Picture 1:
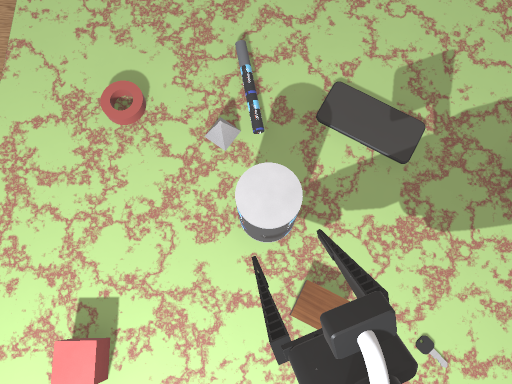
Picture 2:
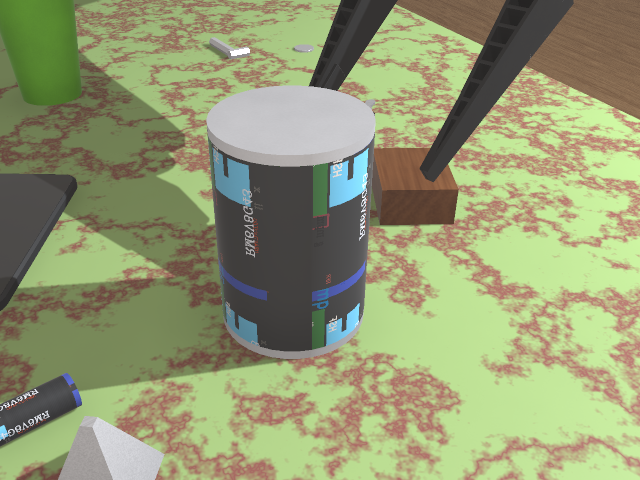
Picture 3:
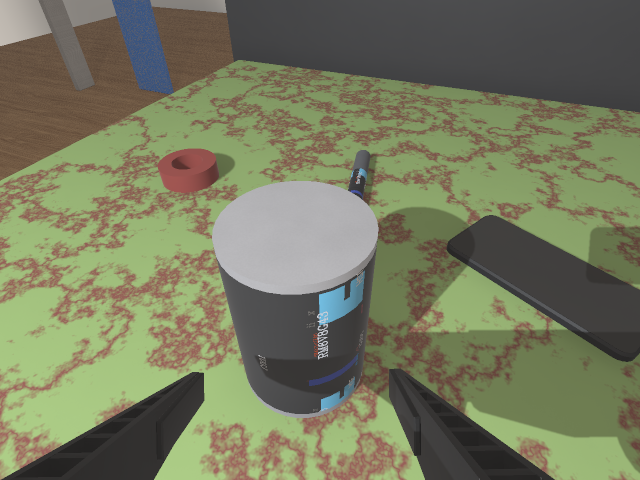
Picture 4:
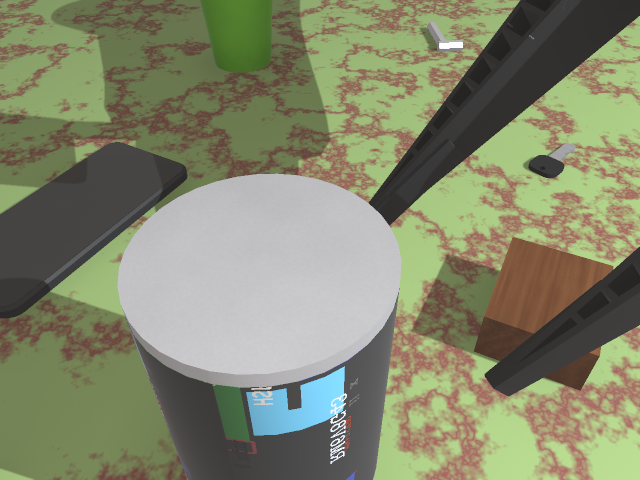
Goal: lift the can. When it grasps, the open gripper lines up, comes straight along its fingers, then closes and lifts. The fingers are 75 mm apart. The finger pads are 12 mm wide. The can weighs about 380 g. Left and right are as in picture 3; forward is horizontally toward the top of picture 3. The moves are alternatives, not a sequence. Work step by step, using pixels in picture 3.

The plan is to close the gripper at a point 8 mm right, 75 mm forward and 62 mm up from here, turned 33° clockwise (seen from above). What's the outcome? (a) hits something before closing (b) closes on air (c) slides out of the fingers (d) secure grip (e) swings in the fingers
Open fingertips: (250, 138) and (391, 181)
Their height above the table: 133 mm
Way in: clear.
Between the pads: nothing. They close 24 mm to the side of it.
Answer: b

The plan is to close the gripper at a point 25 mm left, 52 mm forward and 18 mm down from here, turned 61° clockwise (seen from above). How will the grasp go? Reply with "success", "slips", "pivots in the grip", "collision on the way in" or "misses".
Open fingertips: (232, 269) and (286, 366)
Their height above the table: 53 mm
Way in: a finger hits the can at (285, 357).
Answer: collision on the way in
